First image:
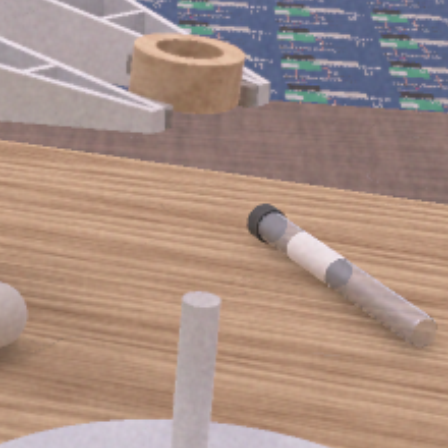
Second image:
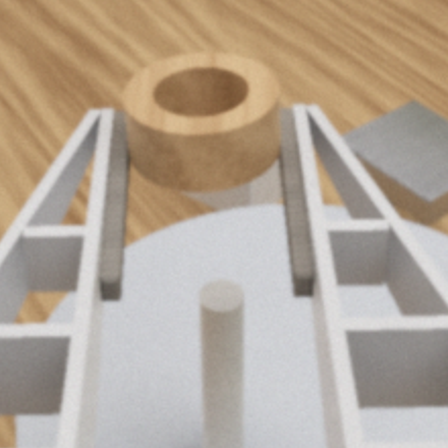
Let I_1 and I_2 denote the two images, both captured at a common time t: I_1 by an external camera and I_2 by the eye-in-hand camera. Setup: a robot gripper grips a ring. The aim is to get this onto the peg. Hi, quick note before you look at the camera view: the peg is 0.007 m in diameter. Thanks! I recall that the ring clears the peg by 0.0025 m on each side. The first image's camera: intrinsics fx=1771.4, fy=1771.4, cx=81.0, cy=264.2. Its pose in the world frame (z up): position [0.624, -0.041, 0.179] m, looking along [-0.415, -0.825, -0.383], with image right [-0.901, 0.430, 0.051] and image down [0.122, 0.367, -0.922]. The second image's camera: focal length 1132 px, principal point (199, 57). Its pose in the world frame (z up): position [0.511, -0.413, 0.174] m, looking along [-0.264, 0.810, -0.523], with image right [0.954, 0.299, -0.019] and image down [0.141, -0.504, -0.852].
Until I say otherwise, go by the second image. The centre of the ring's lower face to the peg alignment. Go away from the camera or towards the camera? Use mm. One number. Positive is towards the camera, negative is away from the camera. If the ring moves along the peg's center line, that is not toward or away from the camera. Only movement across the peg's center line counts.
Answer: -10.1
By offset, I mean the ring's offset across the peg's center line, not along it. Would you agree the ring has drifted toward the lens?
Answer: Yes
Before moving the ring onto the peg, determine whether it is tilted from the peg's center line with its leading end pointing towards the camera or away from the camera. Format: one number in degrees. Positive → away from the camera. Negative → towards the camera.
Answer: -2
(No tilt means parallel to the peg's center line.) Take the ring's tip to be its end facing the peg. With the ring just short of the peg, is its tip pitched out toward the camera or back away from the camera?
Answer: Out toward the camera
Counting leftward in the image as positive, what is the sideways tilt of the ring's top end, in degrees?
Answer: 2°
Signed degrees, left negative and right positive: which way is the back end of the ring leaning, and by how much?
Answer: -2°
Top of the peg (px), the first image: (201, 299)
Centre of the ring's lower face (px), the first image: (183, 96)
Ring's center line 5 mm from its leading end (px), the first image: (186, 69)
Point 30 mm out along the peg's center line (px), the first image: (215, 140)
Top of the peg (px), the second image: (221, 295)
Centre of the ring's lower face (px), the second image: (205, 149)
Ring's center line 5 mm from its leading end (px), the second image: (202, 116)
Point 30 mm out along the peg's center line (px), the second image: (219, 133)
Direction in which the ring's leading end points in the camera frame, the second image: [0.06, 0.87, 0.49]
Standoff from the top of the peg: 34.8 mm
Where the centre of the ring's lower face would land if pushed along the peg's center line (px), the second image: (209, 344)
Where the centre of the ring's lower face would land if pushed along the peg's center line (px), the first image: (169, 278)
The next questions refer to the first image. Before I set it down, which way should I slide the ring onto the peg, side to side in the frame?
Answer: Right
